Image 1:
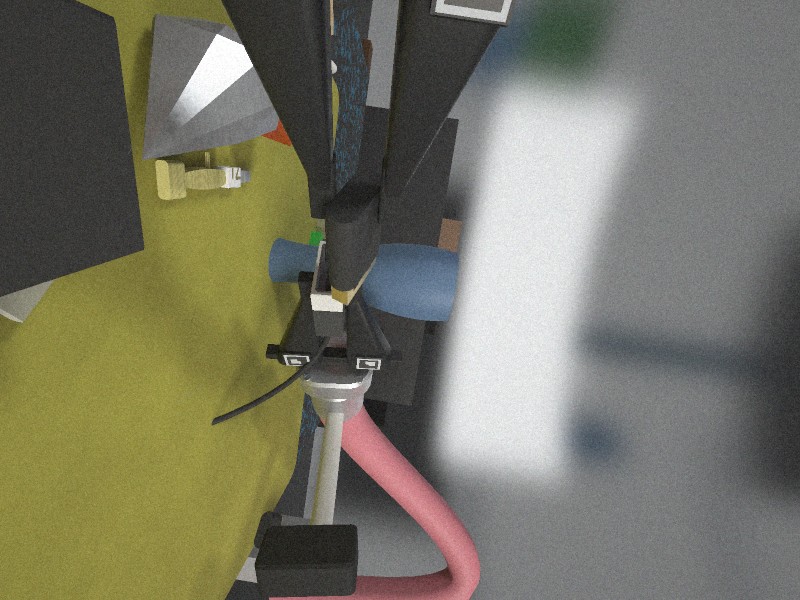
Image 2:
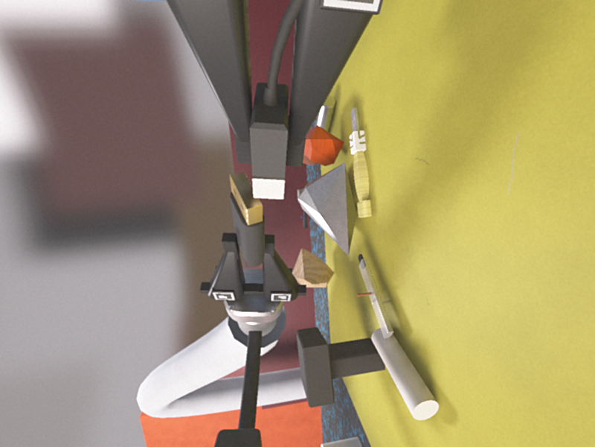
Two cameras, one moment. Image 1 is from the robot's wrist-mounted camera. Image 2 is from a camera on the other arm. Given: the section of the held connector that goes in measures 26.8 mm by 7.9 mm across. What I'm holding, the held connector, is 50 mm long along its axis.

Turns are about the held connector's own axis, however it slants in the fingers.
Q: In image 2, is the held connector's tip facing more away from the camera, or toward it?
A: toward

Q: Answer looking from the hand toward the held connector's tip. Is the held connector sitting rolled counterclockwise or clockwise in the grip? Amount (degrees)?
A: 25° clockwise

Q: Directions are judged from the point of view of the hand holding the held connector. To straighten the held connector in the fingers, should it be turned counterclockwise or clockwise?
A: counterclockwise

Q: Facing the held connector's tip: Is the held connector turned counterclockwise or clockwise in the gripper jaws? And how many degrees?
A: 25° counterclockwise

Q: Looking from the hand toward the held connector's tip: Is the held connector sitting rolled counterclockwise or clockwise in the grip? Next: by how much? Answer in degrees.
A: 25° clockwise
